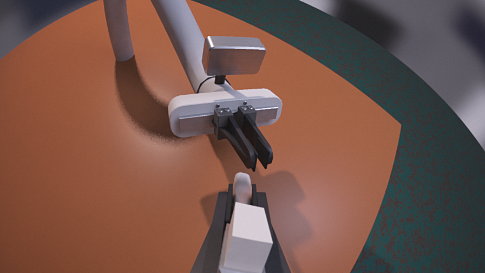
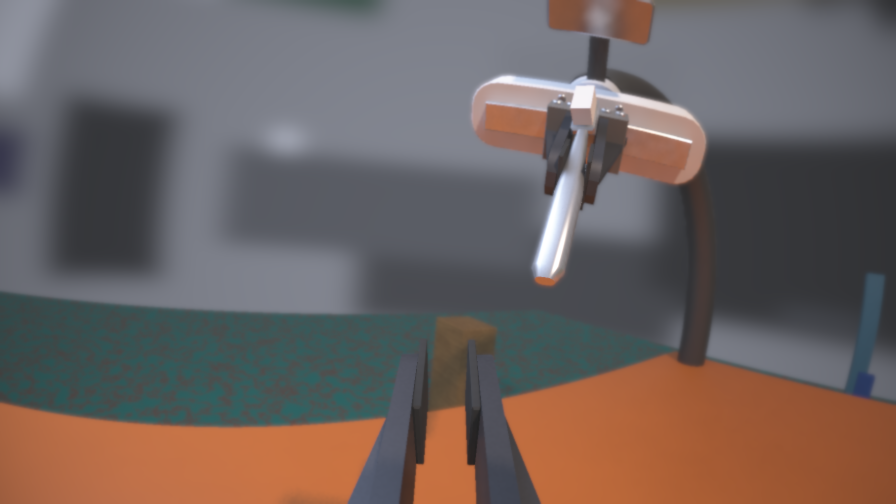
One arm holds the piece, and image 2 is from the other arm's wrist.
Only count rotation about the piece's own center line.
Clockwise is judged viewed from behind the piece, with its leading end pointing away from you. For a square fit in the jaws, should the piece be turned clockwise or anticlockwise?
anticlockwise
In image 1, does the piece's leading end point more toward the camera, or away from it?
away
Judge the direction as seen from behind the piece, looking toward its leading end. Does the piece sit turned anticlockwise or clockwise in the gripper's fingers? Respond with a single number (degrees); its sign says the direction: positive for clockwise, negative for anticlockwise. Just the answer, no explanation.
13
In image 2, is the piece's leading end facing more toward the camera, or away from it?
toward
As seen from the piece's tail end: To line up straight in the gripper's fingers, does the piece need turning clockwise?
no
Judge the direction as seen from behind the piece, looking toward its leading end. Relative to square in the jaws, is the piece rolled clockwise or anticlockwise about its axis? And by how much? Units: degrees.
13° clockwise
